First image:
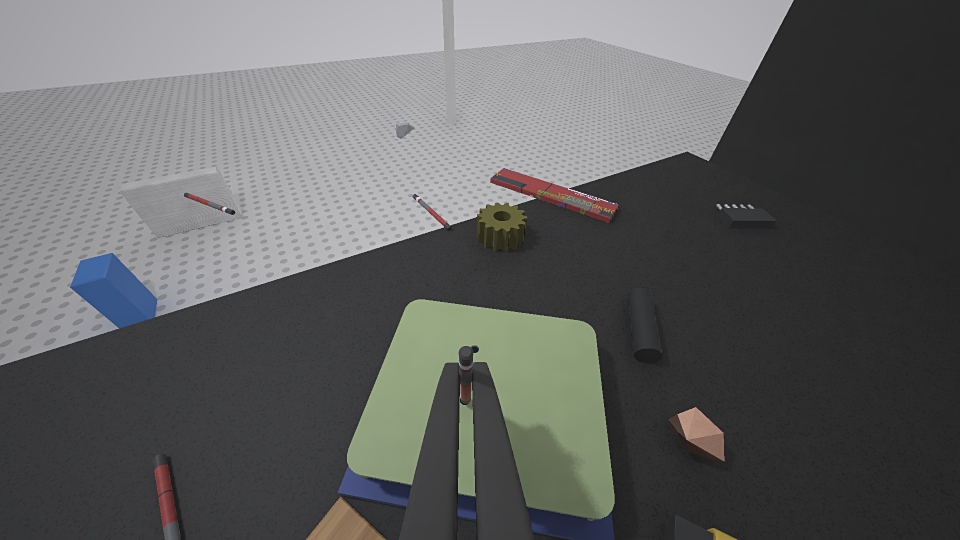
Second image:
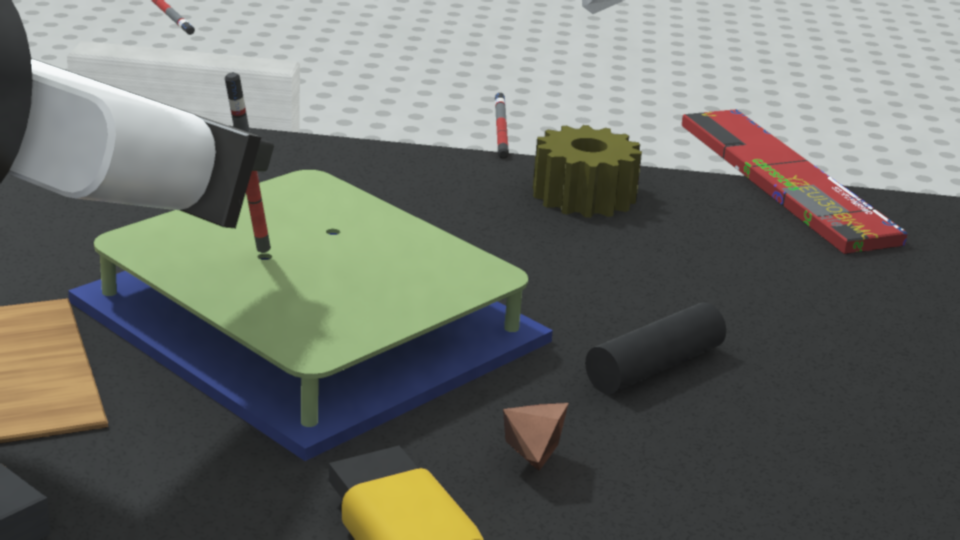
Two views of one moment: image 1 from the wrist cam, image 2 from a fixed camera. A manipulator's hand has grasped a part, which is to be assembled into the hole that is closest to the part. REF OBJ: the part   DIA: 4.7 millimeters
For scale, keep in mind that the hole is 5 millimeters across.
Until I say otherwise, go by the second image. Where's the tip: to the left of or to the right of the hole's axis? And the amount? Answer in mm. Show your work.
Tip at [264, 250], hole at [264, 256]
Gap along the axis ≈ 2.9 mm
Pushed straight in, it lands at [264, 258]
Its miss has a component of 0.7 px to the left
Scale that way ≈ 3.07 px/mm
Offset = 0.7 / 3.07 = 0.2 mm
So: 0.2 mm left
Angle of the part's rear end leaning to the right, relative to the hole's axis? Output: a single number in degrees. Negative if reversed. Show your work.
Tip at [264, 250]
50 mm back along its center line: [240, 121]
If it were straight, that would be at [263, 108]
The difference has a component of 23.2 px to the left
At about 3.26 px/mm, that's 23.2 / 3.26 = 7.1 mm
Its rear end leans asin(7.1 / 50) = 8° that way, so its tip points to the right
So: -8
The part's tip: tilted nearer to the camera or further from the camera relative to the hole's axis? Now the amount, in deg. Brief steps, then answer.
If it were straight, the part would be seen about 63° from end-on
It's seen about 54° from end-on
Its rear end leans 63 - 54 = 9° nearer to the camera, so its tip points further from the camera
So: 9 deg further
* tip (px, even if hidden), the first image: [465, 399]
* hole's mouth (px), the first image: [464, 400]
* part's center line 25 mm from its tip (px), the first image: [465, 385]
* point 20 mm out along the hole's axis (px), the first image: [464, 380]
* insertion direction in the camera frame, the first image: [-0.03, 0.72, 0.69]
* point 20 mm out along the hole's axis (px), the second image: [264, 201]
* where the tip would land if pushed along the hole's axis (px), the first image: [465, 402]
